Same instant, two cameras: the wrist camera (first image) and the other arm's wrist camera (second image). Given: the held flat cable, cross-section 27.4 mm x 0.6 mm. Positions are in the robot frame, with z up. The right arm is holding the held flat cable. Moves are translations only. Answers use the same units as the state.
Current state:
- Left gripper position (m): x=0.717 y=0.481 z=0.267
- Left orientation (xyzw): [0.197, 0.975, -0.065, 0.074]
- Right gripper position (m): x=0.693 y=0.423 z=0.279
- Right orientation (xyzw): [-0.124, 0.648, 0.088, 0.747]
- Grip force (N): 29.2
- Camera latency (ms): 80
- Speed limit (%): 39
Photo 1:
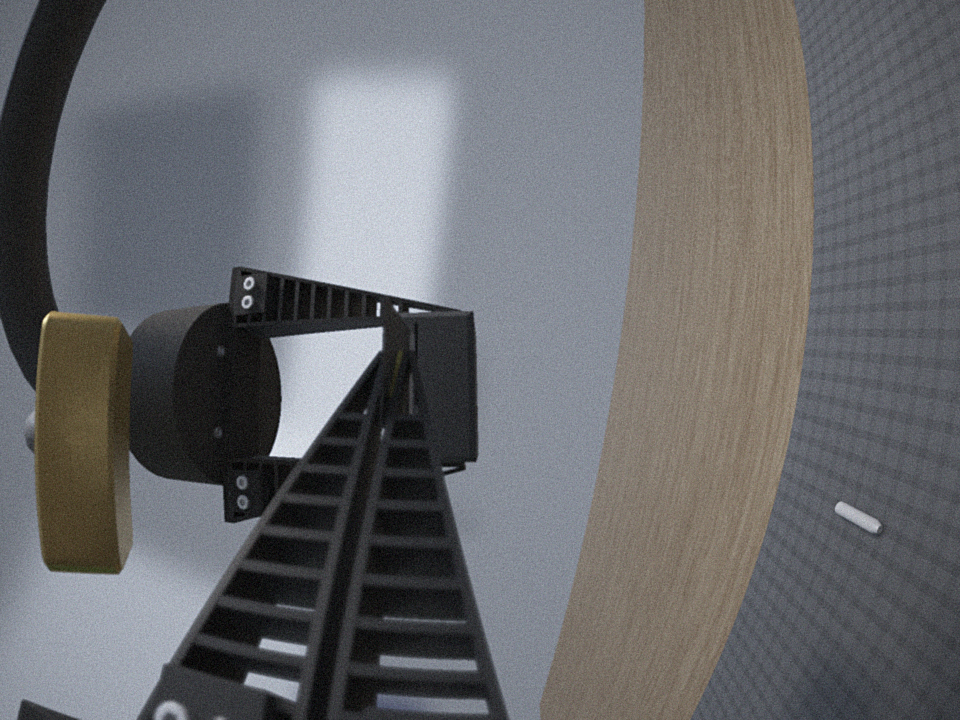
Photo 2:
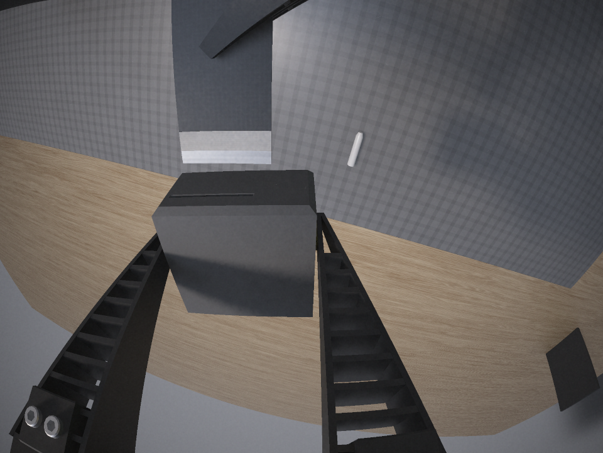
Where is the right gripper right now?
x=0.693 y=0.423 z=0.279
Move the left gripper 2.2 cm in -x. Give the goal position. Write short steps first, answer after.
Now at x=0.717 y=0.481 z=0.267
Move by x=-0.022 y=0.000 z=0.000
x: 0.717 - 0.022 = 0.695
y: 0.481 + 0.000 = 0.481
z: 0.267 + 0.000 = 0.267
So: x=0.695 y=0.481 z=0.267
